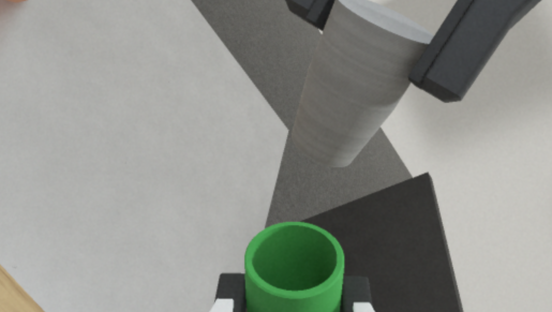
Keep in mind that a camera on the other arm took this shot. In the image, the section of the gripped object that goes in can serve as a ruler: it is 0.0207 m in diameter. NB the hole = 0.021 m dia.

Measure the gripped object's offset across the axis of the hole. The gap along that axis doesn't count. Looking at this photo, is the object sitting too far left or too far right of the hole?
It's sitting too far right.

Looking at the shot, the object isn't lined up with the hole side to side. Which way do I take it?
Left

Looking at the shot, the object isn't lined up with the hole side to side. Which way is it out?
Right

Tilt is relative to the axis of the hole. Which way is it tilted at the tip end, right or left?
left

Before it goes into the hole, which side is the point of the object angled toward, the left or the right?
It's angled toward the left.

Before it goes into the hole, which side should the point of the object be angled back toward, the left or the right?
It should be angled back toward the right.

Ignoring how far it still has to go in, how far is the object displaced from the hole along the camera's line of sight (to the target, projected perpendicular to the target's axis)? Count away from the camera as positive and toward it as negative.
+9.9 mm

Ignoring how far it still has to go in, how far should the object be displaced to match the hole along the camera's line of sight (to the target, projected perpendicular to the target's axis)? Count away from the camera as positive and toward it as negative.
-9.9 mm
